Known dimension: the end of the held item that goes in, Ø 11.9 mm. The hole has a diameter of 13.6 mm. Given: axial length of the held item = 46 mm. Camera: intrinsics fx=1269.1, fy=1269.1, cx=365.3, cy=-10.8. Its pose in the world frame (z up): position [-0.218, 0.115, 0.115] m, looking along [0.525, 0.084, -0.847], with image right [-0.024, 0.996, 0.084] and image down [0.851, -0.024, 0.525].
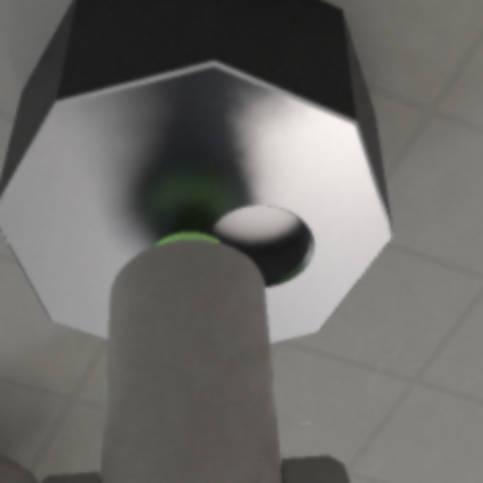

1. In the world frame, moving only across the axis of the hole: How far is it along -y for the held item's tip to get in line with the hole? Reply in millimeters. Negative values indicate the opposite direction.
-9
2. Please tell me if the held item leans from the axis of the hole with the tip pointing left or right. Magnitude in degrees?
left, 3 deg
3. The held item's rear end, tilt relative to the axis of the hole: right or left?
right
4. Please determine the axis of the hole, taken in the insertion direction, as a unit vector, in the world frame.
[0.00, 0.00, -1.00]
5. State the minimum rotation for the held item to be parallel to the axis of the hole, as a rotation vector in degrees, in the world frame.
[3, 0, 0]
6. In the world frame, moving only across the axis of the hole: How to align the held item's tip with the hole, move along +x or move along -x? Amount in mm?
0 mm
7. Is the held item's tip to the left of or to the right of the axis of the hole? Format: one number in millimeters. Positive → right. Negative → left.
-9
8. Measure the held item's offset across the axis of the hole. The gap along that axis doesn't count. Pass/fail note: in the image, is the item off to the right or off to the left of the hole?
Off to the left
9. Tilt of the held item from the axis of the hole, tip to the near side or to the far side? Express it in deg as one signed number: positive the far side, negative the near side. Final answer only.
0
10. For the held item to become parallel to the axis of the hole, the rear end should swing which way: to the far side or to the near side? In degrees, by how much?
0 deg
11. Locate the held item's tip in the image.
(187, 265)
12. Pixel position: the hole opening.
(259, 247)
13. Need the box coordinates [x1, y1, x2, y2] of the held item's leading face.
[143, 233, 231, 296]
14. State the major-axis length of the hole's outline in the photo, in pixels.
102 px
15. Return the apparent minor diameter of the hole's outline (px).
76 px
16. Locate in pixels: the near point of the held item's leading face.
(187, 233)
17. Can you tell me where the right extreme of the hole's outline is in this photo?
(309, 247)
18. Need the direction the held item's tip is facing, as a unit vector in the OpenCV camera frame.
[-0.13, -0.53, 0.84]
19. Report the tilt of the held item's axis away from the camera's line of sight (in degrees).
44 deg
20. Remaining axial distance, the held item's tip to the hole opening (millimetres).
3 mm
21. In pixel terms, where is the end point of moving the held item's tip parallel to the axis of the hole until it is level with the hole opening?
(188, 249)
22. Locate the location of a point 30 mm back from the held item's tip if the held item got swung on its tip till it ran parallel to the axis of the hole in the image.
(178, 457)
